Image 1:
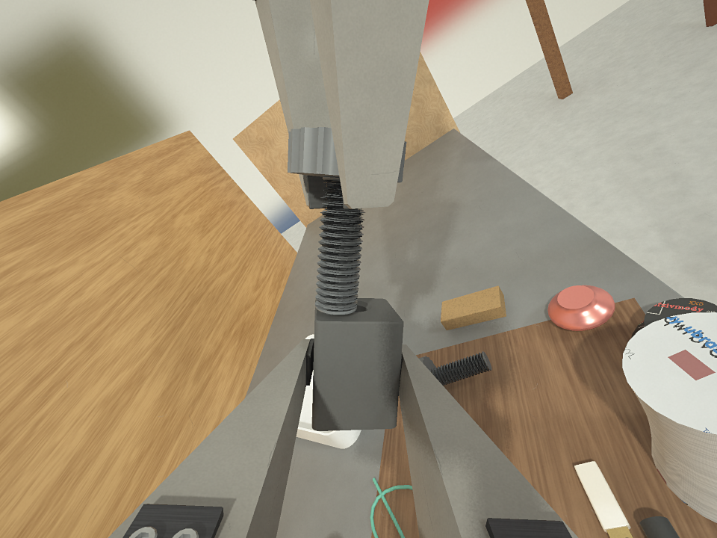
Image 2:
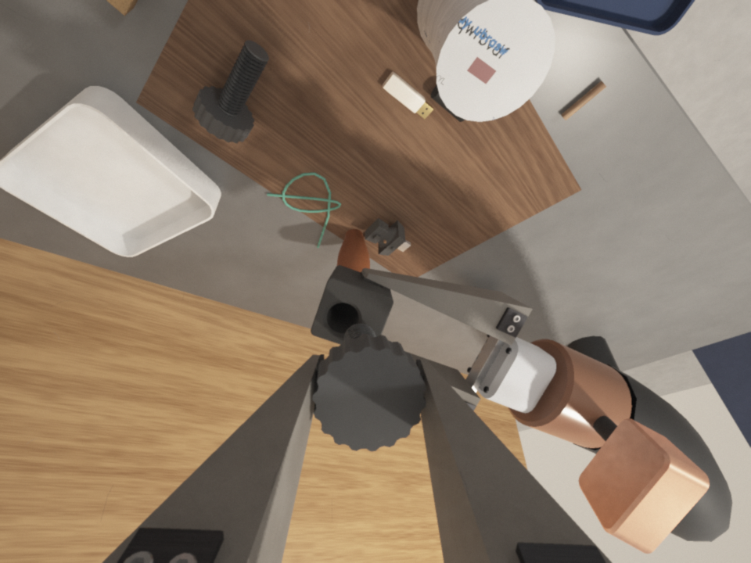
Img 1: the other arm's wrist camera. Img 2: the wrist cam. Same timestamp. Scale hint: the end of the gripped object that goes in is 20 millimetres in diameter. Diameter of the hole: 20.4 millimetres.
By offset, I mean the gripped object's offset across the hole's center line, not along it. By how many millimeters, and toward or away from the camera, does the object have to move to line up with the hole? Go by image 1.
14.5 mm away from the camera.
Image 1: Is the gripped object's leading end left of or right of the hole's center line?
Left
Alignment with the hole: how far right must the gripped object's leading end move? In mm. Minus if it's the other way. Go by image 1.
5.9
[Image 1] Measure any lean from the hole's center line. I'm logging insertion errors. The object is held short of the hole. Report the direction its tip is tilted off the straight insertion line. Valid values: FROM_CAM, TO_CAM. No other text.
FROM_CAM
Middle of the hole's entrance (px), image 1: (348, 305)
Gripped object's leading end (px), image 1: (335, 307)
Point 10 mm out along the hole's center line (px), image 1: (349, 286)
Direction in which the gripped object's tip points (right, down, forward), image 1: [-0.08, 0.97, 0.24]
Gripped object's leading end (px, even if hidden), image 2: (359, 337)
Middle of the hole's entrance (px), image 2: (342, 319)
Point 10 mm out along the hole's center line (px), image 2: (341, 324)
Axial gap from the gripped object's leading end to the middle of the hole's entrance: 2.6 mm
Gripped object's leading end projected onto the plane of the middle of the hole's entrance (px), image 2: (359, 336)
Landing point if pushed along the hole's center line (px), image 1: (335, 313)
